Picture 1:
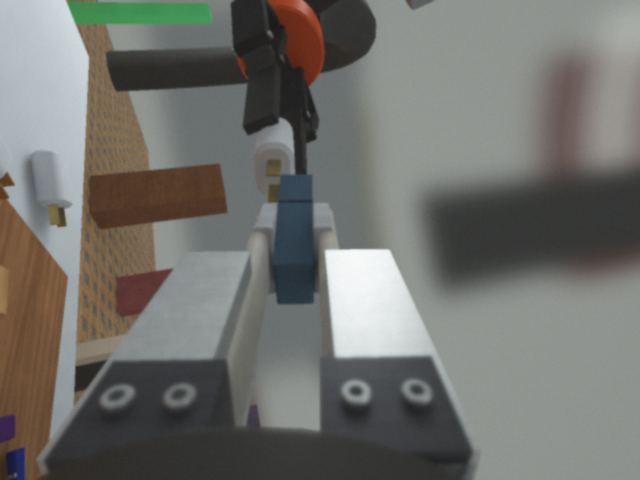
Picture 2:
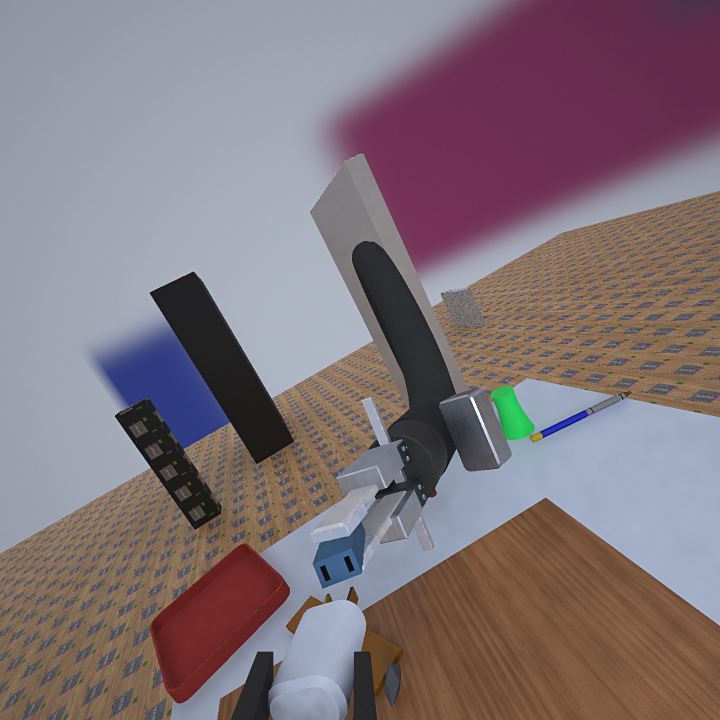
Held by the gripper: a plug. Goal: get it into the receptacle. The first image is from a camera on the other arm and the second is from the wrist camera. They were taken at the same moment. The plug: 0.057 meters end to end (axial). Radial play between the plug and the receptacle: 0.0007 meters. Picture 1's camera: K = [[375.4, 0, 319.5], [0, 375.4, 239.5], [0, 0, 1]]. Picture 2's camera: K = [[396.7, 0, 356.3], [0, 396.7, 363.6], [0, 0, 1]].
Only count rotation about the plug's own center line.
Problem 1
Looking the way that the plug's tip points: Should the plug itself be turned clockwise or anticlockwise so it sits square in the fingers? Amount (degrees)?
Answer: 23.7 deg clockwise

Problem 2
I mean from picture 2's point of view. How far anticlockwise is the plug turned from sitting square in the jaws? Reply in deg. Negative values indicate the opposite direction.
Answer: 23.7

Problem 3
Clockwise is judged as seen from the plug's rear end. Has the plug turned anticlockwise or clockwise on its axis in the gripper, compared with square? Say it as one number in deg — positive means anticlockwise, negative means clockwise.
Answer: 23.7

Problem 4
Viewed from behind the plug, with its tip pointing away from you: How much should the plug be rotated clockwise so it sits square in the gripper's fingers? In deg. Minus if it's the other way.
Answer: 23.7

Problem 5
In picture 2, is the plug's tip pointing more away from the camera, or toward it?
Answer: away
